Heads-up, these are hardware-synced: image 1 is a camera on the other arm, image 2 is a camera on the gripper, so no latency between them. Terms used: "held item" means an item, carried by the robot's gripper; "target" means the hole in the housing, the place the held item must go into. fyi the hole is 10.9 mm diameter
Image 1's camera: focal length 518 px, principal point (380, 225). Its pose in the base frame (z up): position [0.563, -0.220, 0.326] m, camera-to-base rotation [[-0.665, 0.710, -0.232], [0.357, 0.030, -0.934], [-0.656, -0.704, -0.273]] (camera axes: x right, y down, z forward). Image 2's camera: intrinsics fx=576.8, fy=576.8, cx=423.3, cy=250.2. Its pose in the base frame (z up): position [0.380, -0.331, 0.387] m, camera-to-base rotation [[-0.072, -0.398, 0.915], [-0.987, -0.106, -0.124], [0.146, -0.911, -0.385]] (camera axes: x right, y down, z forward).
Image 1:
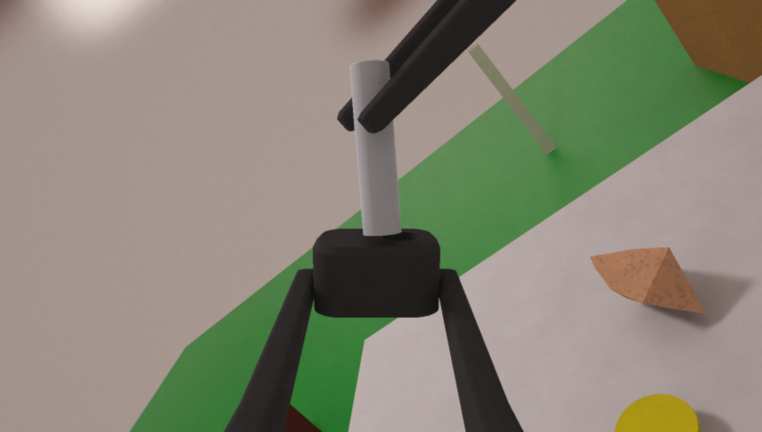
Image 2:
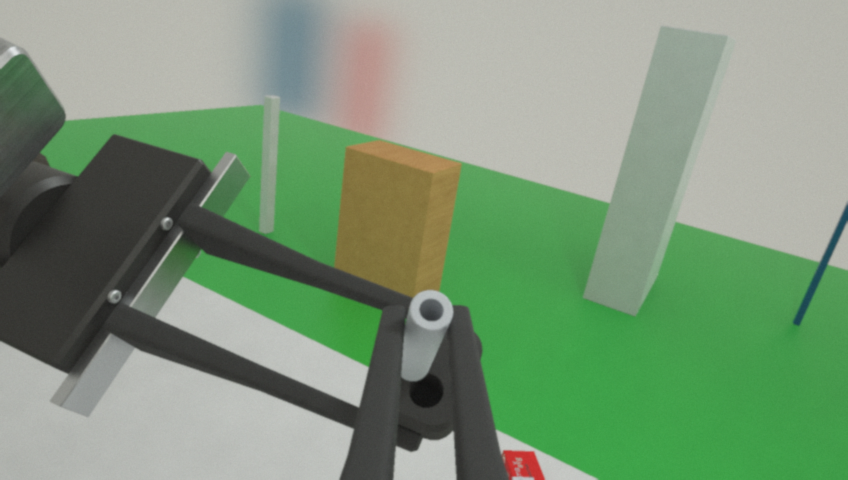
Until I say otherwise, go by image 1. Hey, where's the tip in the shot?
(382, 233)
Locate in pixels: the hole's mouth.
(400, 236)
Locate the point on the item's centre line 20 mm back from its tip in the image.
(376, 160)
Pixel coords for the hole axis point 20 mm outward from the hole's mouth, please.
(400, 167)
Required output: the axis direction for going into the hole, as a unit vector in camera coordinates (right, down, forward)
[0.00, 0.98, 0.21]
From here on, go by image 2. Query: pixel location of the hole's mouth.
(426, 390)
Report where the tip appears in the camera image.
(412, 364)
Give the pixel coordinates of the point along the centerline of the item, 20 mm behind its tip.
(419, 343)
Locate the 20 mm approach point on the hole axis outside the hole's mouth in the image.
(425, 374)
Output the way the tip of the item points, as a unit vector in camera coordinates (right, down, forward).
[-0.12, 0.46, 0.88]
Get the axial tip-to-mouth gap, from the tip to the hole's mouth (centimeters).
0.25
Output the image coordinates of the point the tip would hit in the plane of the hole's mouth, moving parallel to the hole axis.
(412, 366)
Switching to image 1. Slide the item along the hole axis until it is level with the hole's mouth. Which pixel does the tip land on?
(382, 242)
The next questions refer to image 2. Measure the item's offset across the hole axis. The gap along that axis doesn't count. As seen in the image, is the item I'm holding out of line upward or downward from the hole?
upward
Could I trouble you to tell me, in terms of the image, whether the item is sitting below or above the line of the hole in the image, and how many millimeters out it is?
Above, 7.6 mm
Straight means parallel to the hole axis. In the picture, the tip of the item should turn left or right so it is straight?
right
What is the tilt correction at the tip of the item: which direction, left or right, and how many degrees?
Right, 8°
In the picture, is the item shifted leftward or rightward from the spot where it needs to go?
It's shifted leftward.
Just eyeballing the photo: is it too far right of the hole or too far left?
It's too far left.
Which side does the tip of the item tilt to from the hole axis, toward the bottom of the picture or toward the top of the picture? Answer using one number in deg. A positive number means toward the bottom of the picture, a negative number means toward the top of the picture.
+2
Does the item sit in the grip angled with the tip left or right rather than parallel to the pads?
left
